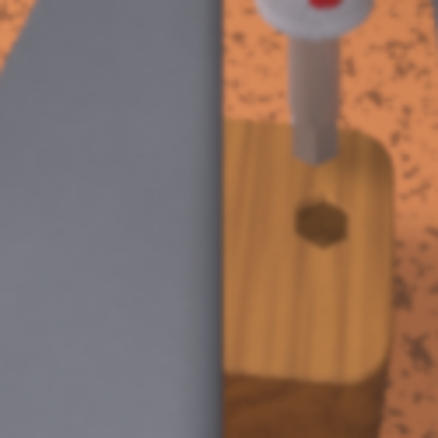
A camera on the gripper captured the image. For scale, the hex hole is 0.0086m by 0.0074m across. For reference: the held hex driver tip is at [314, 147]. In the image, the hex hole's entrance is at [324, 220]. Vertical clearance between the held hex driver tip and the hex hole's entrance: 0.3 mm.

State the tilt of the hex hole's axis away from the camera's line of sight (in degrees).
35°

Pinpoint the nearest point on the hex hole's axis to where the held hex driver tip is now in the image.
[324, 219]

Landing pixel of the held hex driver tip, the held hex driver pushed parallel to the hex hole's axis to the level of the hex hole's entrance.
[314, 148]

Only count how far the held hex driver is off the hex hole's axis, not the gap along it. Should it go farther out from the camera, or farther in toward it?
Farther in toward the camera, 13.3 mm.
